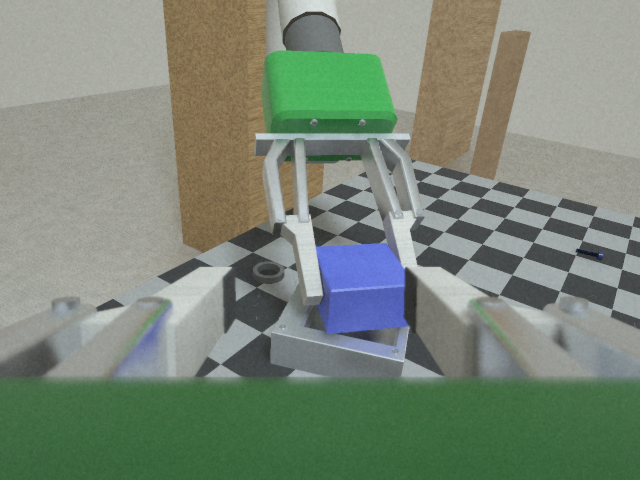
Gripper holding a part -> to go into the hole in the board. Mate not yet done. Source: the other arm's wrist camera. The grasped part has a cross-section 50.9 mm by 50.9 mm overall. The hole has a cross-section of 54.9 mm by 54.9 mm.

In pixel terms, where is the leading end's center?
(356,306)

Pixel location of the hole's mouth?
(356,308)

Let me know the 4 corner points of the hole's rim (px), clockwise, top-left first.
(325,278), (403,293), (393,344), (303,324)

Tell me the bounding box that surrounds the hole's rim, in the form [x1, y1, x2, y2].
[303, 278, 403, 344]

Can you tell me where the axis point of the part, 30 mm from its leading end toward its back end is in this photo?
(361,266)

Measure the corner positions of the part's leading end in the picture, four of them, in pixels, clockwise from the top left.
(311,287), (380,282), (406,326), (328,334)

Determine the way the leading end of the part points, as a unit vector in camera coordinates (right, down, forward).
[-0.06, 0.88, 0.47]

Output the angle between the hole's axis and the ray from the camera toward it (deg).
54°

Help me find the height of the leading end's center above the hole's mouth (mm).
3 mm

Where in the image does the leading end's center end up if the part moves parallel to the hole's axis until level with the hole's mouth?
(356,309)

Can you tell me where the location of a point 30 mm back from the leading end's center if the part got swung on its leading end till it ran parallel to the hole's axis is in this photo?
(361,266)

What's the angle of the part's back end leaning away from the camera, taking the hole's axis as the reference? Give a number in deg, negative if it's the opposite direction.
0

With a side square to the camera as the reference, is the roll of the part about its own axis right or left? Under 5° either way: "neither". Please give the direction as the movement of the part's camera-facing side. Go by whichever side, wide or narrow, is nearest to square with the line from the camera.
right

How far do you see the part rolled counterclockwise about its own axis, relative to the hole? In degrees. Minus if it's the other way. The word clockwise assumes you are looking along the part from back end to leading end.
27

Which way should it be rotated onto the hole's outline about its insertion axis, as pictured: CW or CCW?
CW
